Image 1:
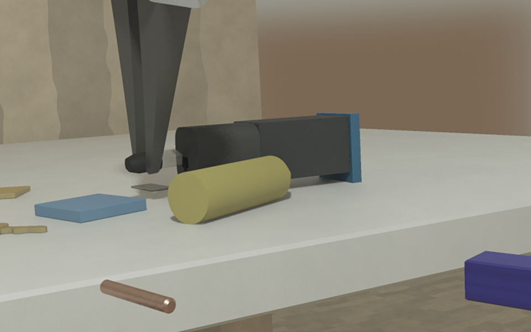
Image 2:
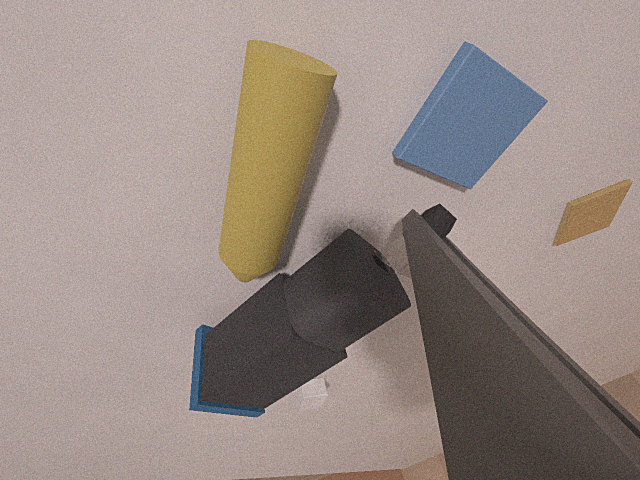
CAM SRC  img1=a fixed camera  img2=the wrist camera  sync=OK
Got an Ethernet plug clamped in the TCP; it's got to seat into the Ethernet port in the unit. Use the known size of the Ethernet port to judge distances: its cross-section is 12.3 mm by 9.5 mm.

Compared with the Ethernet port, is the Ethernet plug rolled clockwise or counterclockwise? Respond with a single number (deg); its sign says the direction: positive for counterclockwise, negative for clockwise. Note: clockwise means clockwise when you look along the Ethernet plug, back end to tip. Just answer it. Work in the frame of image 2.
-19

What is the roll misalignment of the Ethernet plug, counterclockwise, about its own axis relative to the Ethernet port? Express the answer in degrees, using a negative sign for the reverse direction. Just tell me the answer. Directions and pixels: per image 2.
-19

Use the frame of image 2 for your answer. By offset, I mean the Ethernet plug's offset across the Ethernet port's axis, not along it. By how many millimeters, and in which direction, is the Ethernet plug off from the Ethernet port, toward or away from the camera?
3.1 mm toward the camera

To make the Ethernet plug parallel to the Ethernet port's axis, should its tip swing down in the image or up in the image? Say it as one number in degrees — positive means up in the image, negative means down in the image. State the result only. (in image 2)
7

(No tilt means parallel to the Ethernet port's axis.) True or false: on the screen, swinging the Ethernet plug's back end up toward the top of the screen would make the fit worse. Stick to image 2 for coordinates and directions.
True

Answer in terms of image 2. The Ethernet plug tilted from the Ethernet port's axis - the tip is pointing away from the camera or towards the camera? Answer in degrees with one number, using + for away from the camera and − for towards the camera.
3

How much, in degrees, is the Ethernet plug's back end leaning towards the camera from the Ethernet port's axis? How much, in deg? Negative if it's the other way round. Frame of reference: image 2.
3
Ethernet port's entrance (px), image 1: [184, 162]
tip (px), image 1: [178, 156]
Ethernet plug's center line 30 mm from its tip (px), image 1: [136, 163]
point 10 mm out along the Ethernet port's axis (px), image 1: [170, 163]
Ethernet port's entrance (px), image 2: [380, 264]
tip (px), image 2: [390, 265]
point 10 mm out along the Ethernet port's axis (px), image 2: [396, 252]
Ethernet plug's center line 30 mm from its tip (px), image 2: [438, 220]
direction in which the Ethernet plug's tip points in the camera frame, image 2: [-0.62, 0.69, 0.38]
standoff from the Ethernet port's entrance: 0.0043 m
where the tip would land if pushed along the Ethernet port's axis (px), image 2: [383, 270]
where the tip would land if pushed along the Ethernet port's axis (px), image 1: [184, 155]
